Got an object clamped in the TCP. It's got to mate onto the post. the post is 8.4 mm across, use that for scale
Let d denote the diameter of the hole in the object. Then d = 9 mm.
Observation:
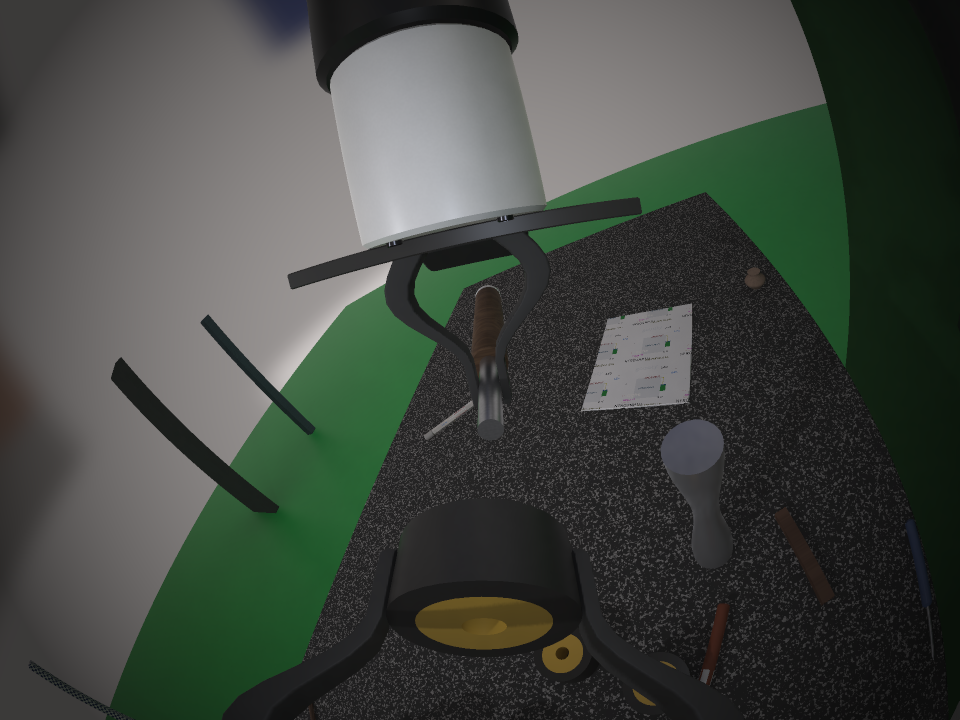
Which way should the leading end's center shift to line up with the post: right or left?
Right
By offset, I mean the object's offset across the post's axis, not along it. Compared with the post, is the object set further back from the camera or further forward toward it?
Further back
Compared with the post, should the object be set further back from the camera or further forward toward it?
Further forward
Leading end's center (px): (484, 551)
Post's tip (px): (490, 429)
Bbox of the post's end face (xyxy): [477, 419, 504, 440]
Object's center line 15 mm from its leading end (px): (484, 607)
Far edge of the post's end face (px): (490, 440)
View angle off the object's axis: 55°
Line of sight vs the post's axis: 37°
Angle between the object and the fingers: 0°
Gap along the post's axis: 44.5 mm
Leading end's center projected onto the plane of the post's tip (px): (484, 435)
